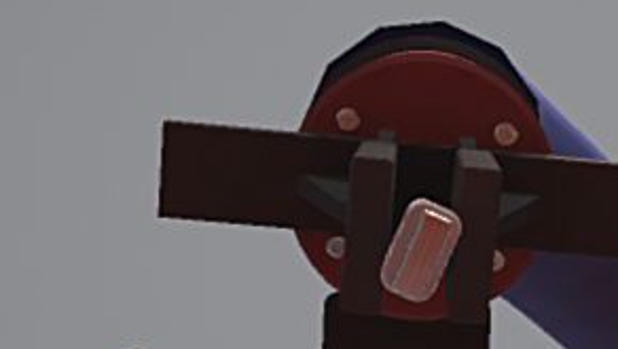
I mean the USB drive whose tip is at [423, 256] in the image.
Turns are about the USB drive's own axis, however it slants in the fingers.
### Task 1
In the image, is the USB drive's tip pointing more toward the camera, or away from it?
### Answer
Toward

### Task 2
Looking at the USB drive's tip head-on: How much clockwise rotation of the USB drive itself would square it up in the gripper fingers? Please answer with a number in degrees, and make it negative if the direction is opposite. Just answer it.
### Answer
-19
